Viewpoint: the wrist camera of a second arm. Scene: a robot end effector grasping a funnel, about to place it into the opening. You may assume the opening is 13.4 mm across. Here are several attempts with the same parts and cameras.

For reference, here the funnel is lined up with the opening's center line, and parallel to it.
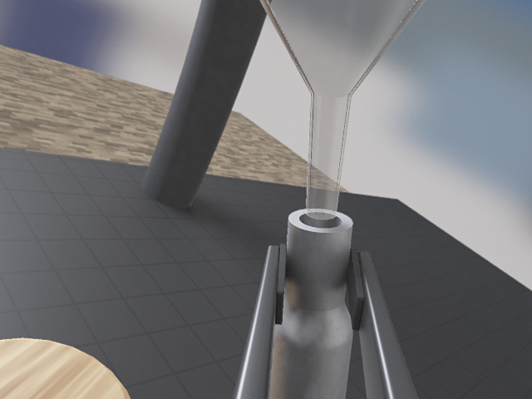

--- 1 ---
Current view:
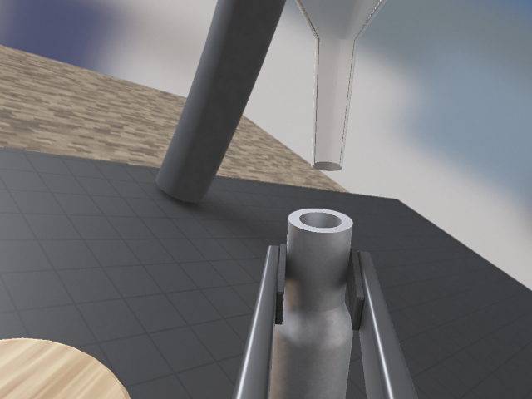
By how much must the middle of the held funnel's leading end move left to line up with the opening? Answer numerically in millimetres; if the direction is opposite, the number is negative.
0.6
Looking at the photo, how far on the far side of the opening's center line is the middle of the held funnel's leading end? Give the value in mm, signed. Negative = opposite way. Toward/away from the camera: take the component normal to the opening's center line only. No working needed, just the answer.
1.4

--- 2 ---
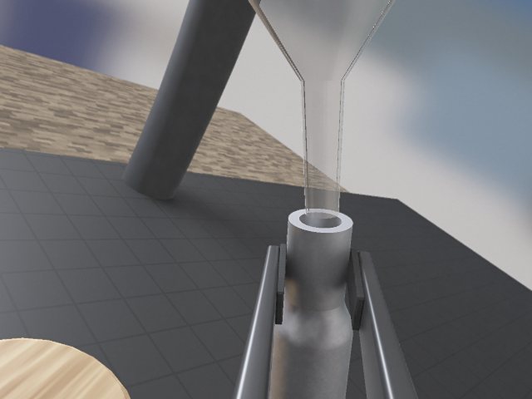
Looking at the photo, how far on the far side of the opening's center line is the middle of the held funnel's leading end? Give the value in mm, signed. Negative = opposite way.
-12.0
